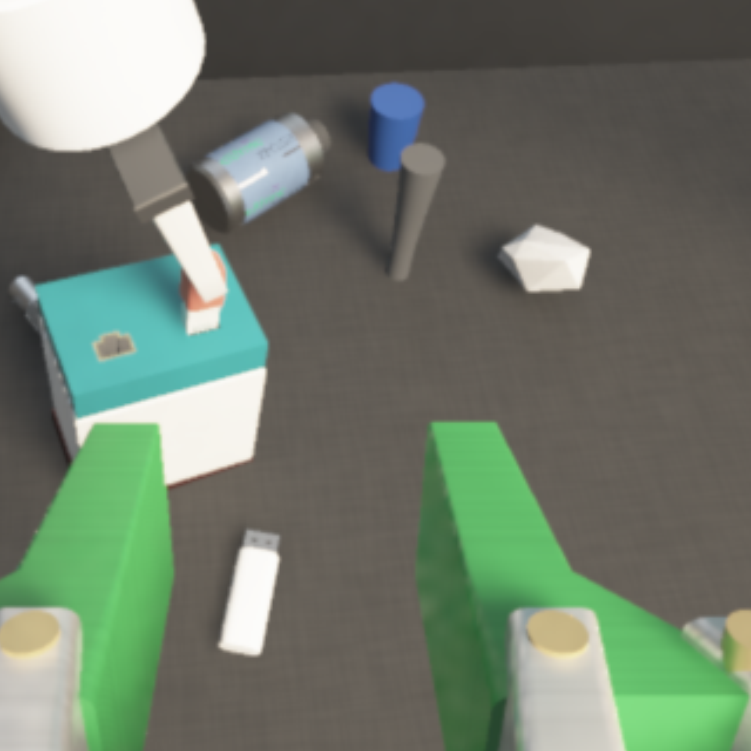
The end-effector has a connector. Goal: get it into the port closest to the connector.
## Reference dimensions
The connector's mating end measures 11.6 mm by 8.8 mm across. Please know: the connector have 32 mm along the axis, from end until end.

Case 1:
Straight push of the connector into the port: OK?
No. Move the connector 1.3 mm right and 2.1 mm to the far side. Then push it straight in.
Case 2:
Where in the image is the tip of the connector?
(199, 324)
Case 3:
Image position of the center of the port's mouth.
(202, 324)
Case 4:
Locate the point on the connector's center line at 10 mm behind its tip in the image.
(200, 307)
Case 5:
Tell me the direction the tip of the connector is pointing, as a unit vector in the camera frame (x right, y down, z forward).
[-0.14, 0.56, 0.82]
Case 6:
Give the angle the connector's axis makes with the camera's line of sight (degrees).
39°
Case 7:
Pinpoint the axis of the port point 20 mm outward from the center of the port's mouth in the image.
(204, 289)
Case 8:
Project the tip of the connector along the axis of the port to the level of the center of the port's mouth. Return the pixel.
(198, 328)
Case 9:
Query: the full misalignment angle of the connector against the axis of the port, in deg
1°
